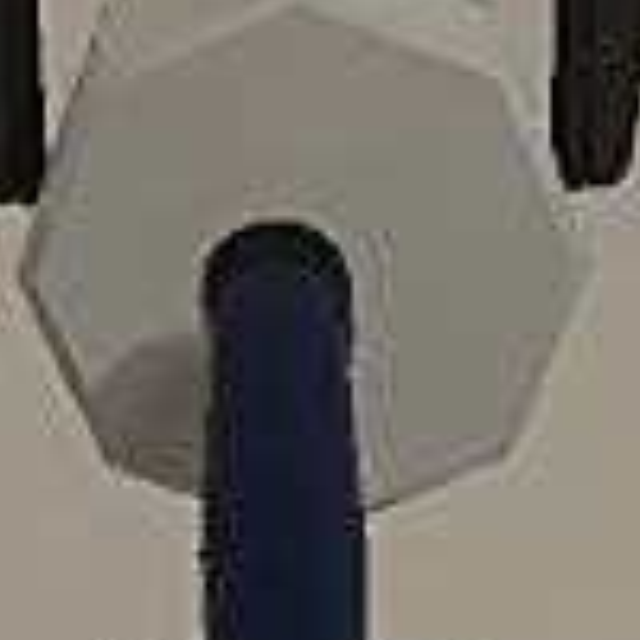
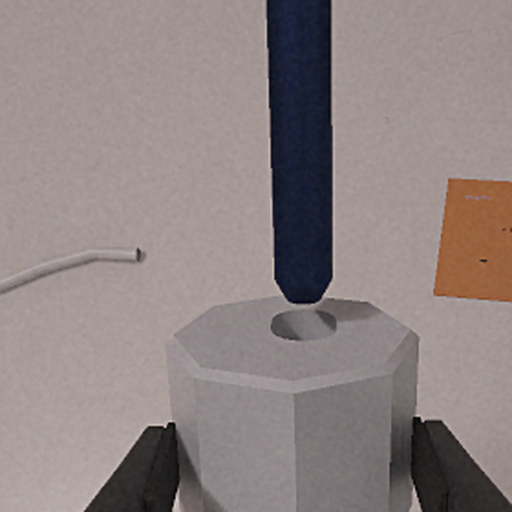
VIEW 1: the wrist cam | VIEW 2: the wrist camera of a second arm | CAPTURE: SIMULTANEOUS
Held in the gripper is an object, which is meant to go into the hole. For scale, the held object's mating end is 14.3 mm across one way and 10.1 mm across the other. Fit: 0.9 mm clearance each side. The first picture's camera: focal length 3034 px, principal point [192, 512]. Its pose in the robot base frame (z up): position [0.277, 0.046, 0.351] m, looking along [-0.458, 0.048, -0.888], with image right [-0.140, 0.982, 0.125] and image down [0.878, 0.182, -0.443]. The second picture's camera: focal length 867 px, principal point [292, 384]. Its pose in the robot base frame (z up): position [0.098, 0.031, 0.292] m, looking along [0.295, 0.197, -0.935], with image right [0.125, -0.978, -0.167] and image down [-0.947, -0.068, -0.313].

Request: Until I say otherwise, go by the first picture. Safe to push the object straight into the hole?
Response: Yes. It's lined up and straight, so slide it straight in.
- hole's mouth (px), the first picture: [276, 319]
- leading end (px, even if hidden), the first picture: [277, 339]
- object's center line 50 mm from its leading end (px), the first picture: [284, 578]
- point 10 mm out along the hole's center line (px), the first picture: [278, 357]
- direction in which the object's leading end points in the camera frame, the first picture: [0.02, -0.35, 0.94]
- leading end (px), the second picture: [303, 296]
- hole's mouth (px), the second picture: [304, 324]
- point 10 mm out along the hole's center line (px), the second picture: [303, 271]
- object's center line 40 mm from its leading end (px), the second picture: [299, 58]
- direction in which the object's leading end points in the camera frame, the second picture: [0.02, 0.91, 0.42]
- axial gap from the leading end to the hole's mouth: 5.3 mm
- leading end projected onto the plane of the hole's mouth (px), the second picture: [304, 324]
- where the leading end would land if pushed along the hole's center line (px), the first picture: [276, 319]
